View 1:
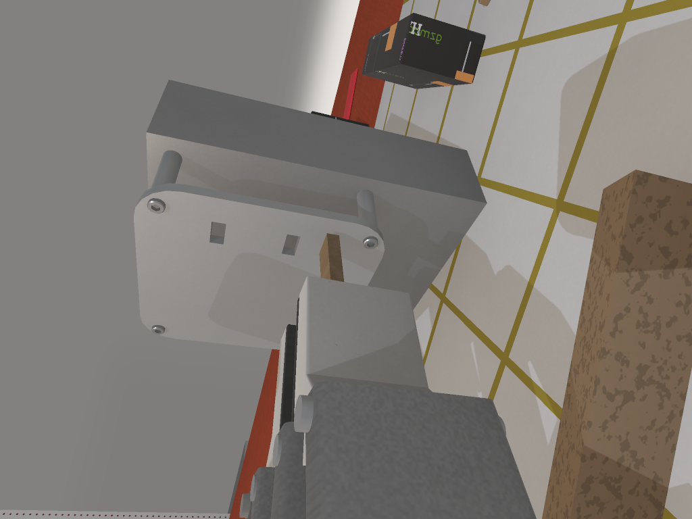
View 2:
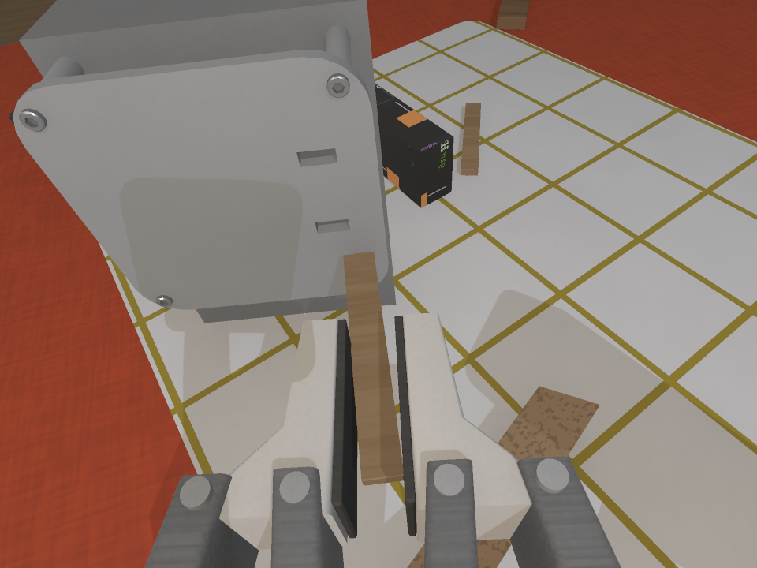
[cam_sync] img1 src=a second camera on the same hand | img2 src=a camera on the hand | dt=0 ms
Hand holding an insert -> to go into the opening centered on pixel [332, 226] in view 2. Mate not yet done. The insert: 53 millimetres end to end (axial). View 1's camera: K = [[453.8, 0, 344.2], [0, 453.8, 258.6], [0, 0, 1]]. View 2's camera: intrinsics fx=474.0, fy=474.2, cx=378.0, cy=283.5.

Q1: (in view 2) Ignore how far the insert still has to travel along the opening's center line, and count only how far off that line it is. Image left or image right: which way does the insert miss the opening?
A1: Image right
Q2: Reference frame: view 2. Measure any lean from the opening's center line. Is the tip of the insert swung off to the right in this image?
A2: No.
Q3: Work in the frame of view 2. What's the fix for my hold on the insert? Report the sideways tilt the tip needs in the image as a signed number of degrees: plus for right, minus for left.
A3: 3°
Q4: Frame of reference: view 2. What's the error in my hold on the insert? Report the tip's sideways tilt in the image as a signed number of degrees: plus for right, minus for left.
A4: -3°
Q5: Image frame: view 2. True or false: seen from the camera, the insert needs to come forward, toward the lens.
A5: True
